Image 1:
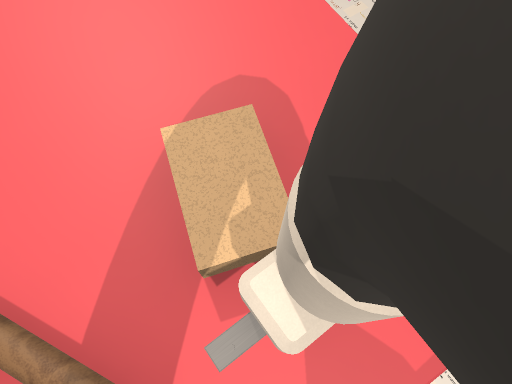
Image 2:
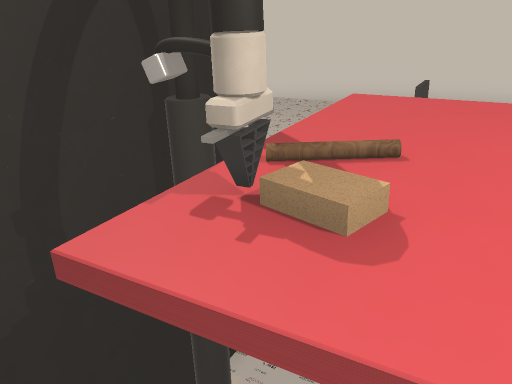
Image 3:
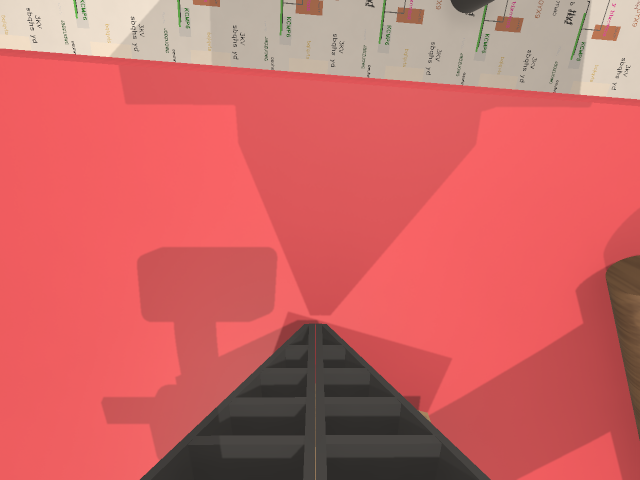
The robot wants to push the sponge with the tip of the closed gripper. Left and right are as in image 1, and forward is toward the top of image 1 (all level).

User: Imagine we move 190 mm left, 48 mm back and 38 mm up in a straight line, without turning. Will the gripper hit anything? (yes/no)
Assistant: no
